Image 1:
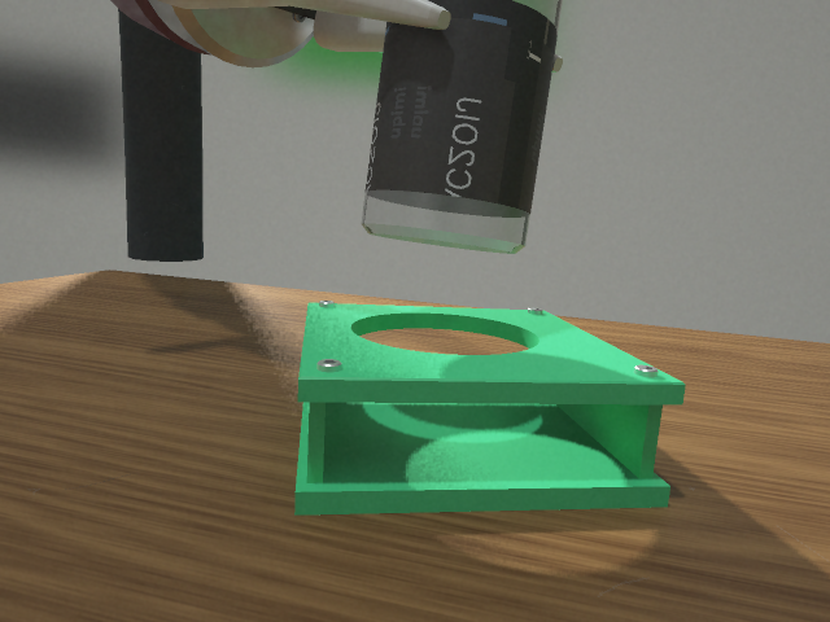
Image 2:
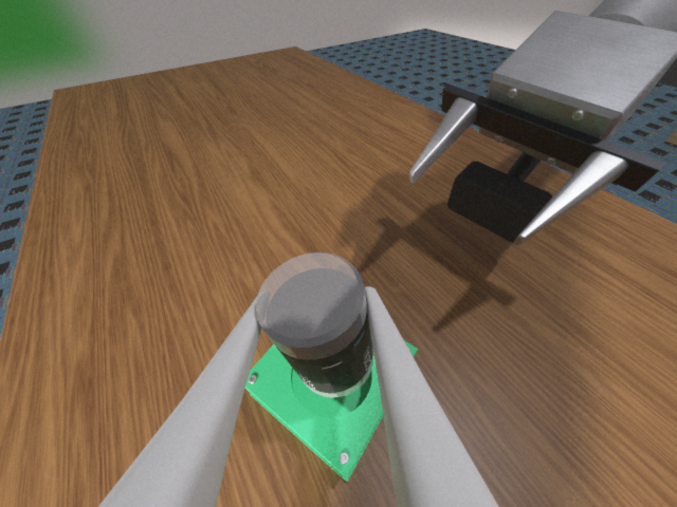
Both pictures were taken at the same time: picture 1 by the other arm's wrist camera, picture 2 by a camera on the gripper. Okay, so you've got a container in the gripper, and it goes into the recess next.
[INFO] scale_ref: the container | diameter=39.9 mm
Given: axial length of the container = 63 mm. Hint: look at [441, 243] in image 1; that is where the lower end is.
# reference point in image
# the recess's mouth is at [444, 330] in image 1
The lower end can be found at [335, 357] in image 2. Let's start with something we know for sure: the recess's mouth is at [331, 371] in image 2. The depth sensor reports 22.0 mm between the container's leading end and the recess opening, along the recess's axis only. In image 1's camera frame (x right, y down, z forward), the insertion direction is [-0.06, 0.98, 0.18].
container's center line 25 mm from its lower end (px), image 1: [456, 139]
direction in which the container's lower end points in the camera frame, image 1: [-0.14, 0.99, 0.08]
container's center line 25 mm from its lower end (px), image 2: [327, 336]
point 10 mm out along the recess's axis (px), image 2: [330, 365]
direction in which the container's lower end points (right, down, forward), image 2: [0.15, 0.65, 0.75]
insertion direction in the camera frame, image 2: [0.03, 0.67, 0.74]
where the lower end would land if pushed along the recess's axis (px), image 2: [337, 372]
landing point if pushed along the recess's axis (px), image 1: [435, 332]
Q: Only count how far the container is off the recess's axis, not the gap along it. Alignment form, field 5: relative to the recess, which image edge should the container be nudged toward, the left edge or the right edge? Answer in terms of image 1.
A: Right edge
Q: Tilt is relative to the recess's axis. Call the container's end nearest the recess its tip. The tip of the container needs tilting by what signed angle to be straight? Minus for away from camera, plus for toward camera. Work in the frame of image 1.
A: -6°
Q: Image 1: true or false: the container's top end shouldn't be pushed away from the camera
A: true
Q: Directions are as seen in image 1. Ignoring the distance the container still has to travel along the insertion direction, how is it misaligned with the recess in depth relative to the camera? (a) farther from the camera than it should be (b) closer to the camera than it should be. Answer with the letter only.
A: b
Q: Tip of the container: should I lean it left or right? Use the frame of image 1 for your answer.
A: Right.
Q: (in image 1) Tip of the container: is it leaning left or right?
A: Left.
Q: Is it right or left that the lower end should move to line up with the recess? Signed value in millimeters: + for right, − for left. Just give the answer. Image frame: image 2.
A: -3.1
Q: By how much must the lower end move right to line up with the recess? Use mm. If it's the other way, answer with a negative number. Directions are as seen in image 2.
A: -3.1
